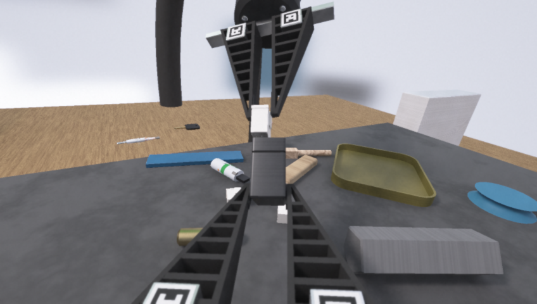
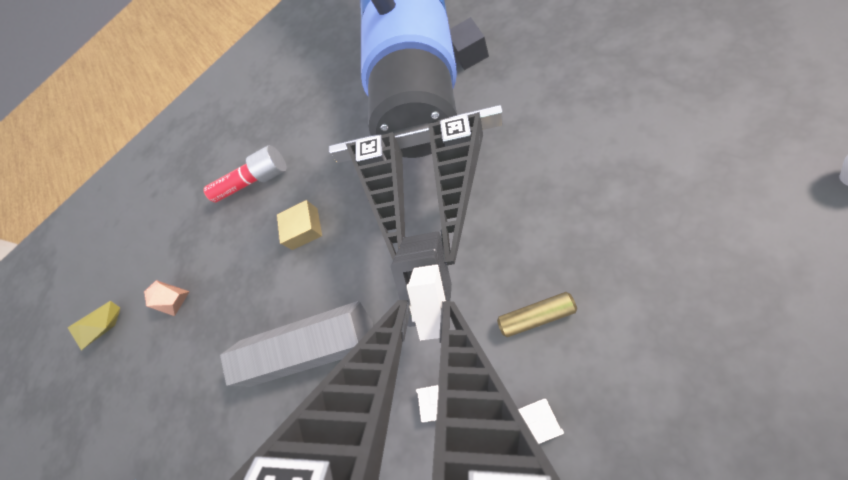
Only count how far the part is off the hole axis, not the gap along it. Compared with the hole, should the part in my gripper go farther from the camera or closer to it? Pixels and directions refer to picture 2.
It should go farther from the camera.
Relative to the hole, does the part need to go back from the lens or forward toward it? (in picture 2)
Back from the lens, 6 mm.
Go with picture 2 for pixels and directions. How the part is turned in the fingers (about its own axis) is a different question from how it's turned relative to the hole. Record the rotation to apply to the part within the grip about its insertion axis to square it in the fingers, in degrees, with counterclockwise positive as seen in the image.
-11°
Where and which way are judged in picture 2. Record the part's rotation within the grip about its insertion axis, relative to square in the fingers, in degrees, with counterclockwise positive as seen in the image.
+11°
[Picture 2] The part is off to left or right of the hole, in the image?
Right
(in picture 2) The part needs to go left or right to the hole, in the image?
Left
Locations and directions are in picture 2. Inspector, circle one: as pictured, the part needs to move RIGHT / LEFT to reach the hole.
Left
